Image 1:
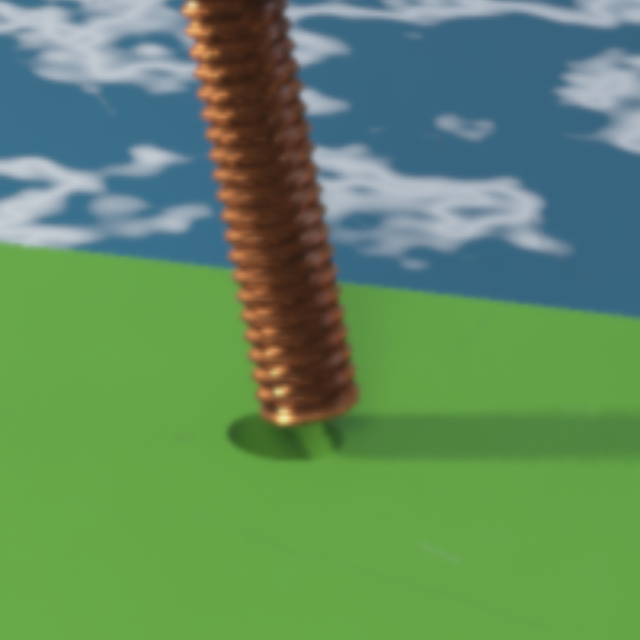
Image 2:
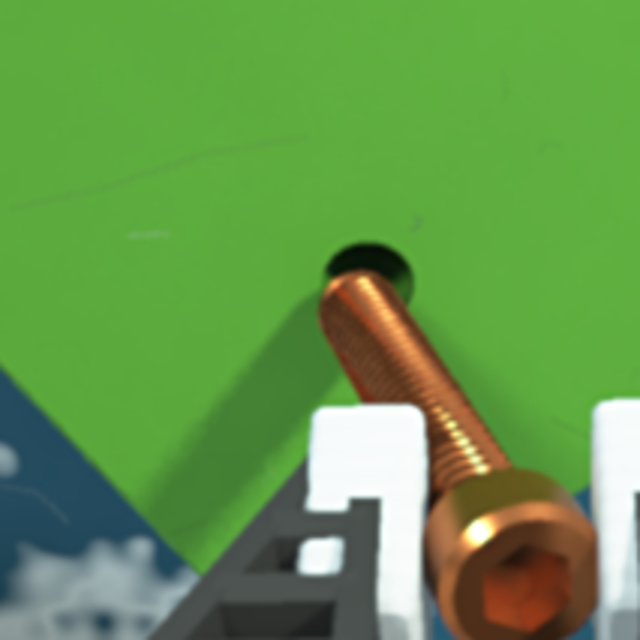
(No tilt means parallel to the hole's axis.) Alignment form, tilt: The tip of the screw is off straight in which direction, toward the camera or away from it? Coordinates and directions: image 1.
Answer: The tip is off straight by 3.9° toward the camera.
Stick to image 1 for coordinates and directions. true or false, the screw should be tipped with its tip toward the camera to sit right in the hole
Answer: false
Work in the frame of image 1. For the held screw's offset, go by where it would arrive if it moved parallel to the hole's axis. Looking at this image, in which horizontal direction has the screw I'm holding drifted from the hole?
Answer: To the right.
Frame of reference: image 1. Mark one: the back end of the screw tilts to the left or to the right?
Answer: left
